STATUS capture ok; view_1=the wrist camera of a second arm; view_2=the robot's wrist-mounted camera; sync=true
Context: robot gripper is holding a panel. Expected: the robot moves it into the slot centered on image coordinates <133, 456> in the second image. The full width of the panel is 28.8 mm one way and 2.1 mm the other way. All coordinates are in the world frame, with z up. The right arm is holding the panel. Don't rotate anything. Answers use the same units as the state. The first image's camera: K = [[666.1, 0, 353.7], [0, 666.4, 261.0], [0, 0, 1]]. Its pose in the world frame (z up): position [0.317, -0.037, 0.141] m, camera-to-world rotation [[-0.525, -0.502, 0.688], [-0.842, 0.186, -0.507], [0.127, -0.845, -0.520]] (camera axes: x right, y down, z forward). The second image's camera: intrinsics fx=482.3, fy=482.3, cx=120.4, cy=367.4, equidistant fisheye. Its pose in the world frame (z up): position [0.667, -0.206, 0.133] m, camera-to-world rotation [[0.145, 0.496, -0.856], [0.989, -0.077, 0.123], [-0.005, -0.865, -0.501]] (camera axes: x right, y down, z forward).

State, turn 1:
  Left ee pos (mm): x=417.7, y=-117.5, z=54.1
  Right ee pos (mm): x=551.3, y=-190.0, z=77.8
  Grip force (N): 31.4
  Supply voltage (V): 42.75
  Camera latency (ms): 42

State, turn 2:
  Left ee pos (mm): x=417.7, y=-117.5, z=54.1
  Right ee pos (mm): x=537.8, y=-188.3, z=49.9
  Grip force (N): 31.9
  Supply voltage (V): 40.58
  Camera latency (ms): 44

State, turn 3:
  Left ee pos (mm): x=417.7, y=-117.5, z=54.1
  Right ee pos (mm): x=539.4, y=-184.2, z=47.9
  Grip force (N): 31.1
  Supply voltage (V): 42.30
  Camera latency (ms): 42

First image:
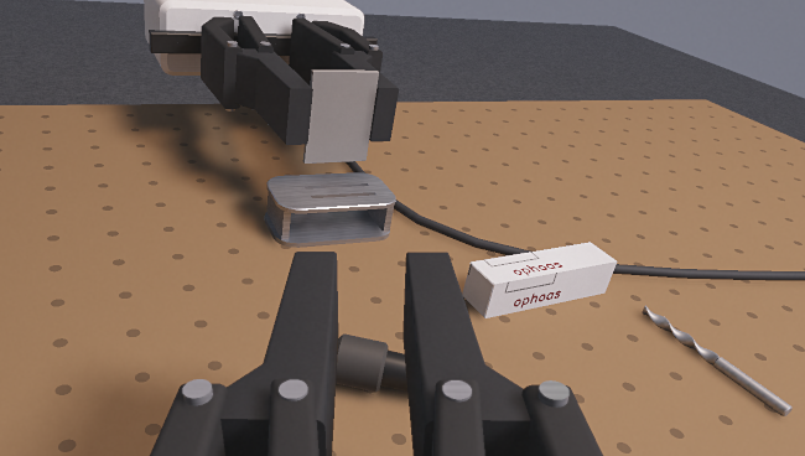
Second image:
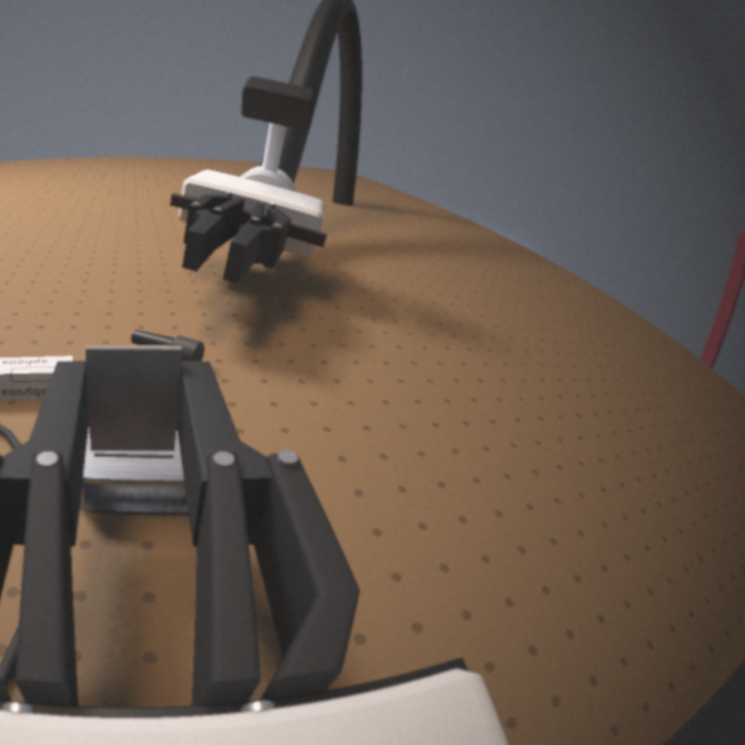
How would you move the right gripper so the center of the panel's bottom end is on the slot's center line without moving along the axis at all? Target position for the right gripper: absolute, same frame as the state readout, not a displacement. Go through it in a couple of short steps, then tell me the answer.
Now at x=539.4, y=-184.2, z=47.9
Move by x=-6.5, y=1.6, z=0.0
x: 539.4 - 6.5 = 532.9
y: -184.2 + 1.6 = -182.6
z: 47.9 + 0.0 = 47.9
So: x=532.9, y=-182.6, z=47.9
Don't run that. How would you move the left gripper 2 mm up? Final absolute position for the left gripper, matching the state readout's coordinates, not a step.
x=417.7, y=-117.5, z=56.1
